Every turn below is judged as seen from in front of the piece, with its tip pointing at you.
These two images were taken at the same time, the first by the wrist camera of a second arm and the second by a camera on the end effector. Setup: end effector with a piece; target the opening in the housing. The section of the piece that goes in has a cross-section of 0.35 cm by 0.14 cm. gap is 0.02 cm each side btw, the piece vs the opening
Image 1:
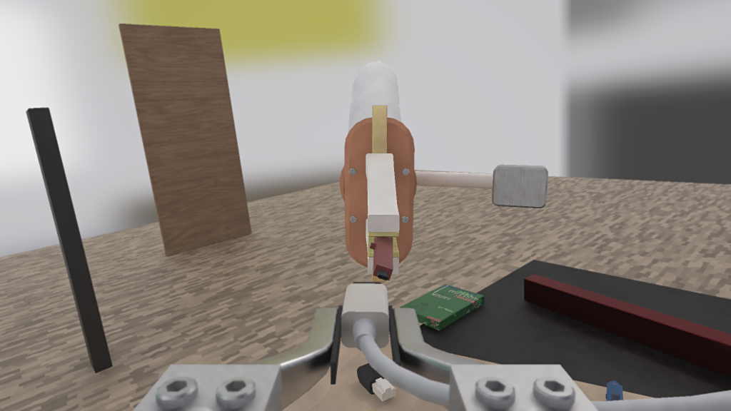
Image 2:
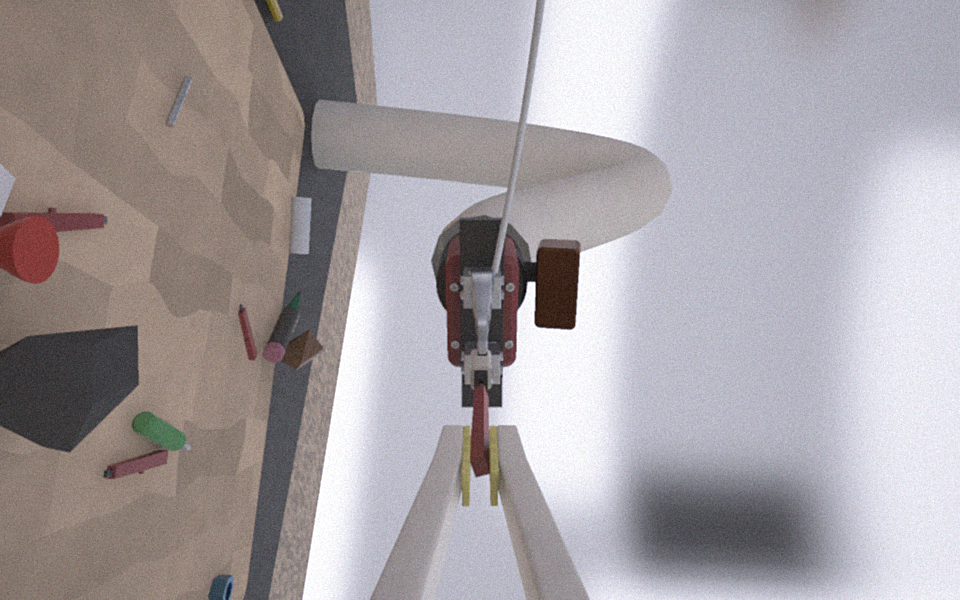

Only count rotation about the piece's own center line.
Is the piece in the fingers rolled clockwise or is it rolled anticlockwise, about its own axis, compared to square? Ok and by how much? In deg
Clockwise, 18°
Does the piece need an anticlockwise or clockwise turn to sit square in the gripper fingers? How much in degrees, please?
Anticlockwise, 18°
